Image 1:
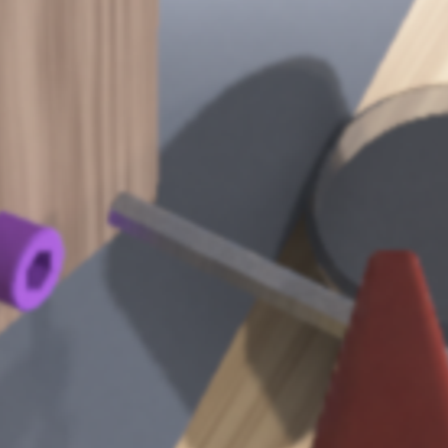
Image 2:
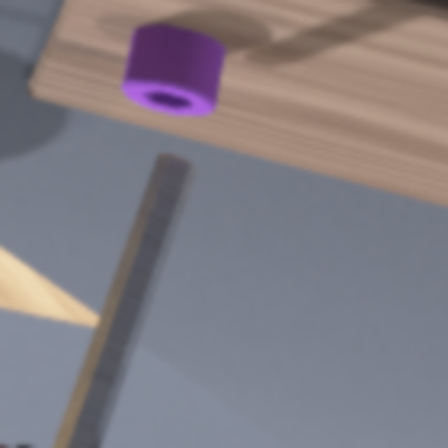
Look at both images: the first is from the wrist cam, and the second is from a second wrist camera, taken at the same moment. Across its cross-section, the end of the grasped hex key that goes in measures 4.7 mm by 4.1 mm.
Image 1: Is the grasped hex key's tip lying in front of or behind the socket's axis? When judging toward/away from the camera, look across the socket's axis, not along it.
Behind
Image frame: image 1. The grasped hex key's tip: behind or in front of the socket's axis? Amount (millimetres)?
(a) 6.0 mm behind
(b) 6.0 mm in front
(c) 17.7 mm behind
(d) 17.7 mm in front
a
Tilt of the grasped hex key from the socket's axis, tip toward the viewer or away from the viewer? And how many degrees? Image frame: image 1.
Toward, 8°
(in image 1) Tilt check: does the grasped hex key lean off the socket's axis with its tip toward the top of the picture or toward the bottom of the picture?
Up
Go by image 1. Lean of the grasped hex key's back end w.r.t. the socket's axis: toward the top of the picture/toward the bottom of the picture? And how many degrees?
Down, 5°
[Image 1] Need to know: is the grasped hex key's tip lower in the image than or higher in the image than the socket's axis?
Higher
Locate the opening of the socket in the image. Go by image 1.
[39, 271]
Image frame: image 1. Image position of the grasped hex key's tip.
[115, 206]
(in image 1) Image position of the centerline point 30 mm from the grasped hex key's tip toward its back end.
[335, 314]
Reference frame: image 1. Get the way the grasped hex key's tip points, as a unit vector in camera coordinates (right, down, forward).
[-0.88, -0.43, 0.19]
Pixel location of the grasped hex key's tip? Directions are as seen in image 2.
[178, 160]
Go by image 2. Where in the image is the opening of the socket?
[167, 100]
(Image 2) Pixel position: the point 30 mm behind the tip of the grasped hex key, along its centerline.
[85, 423]
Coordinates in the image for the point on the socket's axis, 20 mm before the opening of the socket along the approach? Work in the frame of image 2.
[133, 286]
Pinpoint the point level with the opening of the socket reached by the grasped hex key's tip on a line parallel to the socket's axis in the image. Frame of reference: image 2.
[183, 134]
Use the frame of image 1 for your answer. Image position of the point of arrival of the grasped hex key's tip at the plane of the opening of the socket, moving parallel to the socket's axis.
[94, 198]
